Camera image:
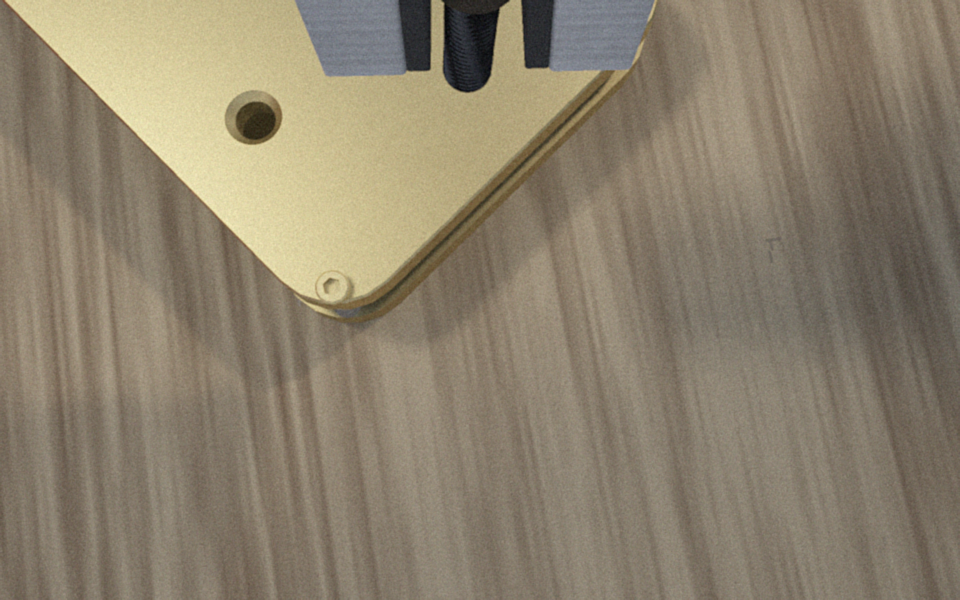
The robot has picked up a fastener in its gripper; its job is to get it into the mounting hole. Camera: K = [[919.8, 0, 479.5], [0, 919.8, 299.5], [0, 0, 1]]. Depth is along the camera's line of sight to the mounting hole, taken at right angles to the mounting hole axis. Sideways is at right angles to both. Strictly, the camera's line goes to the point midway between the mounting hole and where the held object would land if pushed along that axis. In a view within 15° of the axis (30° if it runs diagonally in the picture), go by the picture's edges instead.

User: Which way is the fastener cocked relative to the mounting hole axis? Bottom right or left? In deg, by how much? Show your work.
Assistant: Bottom at (467, 71)
10 mm back along its center line: (470, 30)
If it were straight, that would be at (465, 33)
The difference has a component of 5.6 px right
At about 9.03 px/mm, that's 5.6 / 9.03 = 0.6 mm
Its tail end leans asin(0.6 / 10) = 3° that way, so its bottom points left
Answer: left, 3 degrees

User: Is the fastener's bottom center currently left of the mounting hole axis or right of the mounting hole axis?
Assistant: right

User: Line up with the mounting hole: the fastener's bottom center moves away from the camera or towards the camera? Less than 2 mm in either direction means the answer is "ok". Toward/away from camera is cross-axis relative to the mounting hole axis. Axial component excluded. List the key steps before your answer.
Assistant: Bottom at (467, 71), mounting hole at (253, 117)
Gap along the axis ≈ 43.9 mm
Pushed straight in, it lands at (472, 180)
Its miss has a component of 137.6 px towards the camera
Scale that way ≈ 5.65 px/mm
Offset = 137.6 / 5.65 = 24.4 mm
Answer: away
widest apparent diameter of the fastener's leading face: 48 px
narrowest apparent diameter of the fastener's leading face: 44 px
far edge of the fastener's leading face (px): (458, 50)
